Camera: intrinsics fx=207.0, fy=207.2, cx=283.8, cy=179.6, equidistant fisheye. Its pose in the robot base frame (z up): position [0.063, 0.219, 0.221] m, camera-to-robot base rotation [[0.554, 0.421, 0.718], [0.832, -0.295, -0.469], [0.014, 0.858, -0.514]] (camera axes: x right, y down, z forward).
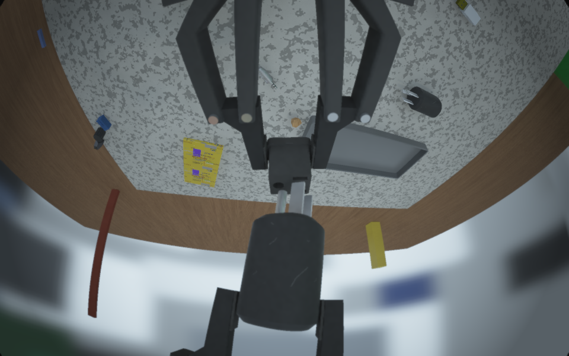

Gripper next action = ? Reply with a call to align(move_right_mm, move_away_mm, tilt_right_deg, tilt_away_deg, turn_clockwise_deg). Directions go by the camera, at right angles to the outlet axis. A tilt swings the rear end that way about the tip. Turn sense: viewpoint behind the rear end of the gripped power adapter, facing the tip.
align(-1.7, -0.1, 8, 1, 23)

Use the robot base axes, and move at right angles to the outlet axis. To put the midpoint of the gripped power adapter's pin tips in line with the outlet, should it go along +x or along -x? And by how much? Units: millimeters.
-x, 1 mm

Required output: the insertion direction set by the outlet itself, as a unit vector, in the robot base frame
[0.03, -0.02, -1.00]

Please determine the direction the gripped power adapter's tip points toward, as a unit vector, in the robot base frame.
[0.11, 0.09, -0.99]

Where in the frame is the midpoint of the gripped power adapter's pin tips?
(293, 190)

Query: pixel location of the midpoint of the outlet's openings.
(289, 185)

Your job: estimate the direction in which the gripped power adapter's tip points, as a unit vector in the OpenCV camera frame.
[0.12, -0.83, 0.55]

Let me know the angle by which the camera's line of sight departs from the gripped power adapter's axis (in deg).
59 degrees

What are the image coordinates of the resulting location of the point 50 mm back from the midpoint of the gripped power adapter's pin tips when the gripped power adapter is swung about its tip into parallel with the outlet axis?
(296, 292)

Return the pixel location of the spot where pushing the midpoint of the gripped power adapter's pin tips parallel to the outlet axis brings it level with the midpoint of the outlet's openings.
(293, 185)

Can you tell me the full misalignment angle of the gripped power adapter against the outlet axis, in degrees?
8 degrees
